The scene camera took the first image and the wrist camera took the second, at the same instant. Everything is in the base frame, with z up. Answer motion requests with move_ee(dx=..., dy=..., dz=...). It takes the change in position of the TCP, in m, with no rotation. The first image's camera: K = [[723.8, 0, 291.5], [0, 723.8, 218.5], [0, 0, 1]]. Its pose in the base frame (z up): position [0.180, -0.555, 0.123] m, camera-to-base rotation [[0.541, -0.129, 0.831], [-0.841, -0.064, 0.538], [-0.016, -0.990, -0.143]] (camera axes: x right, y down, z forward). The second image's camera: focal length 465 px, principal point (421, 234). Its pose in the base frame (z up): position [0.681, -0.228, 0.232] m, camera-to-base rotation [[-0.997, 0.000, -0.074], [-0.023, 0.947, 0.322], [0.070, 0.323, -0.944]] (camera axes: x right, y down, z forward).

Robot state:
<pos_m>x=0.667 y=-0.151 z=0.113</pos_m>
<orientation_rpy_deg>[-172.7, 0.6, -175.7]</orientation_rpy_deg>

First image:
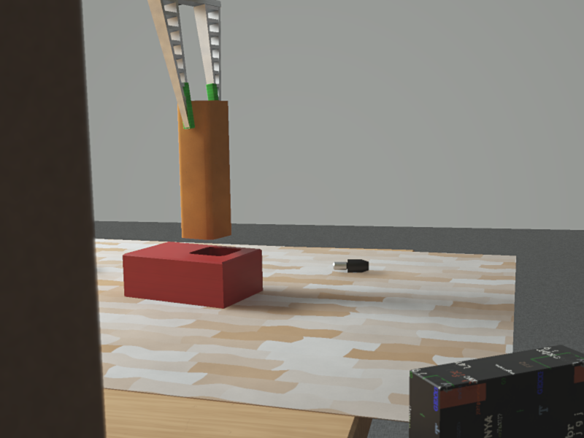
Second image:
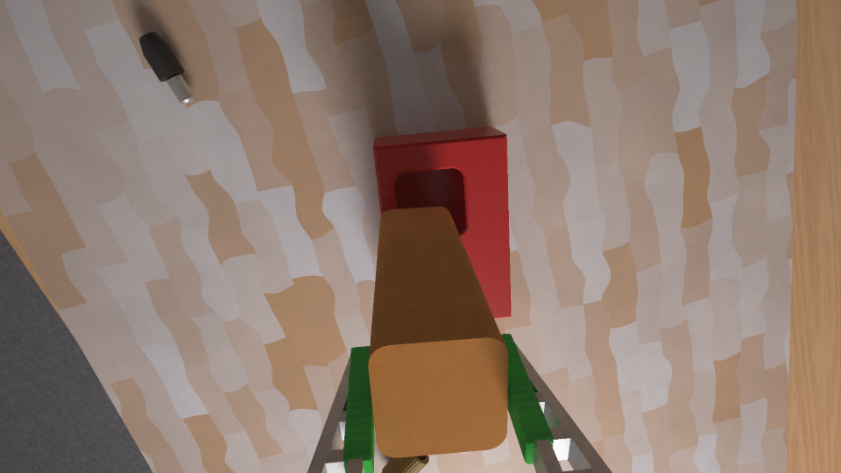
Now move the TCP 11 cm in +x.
move_ee(dx=0.110, dy=0.000, dz=0.000)
